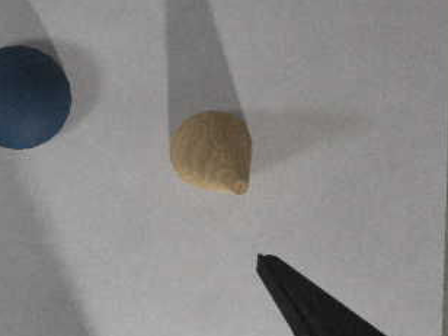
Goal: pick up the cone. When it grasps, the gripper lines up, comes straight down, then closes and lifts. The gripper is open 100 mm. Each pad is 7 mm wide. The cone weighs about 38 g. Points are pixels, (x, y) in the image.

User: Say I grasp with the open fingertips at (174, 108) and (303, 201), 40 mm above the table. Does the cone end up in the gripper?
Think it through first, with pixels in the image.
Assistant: Way in: clear.
The fingers overlap it by 12 mm from their tips.
They meet a corner or a slope.
That's too steep for friction to hold.
Answer: No.
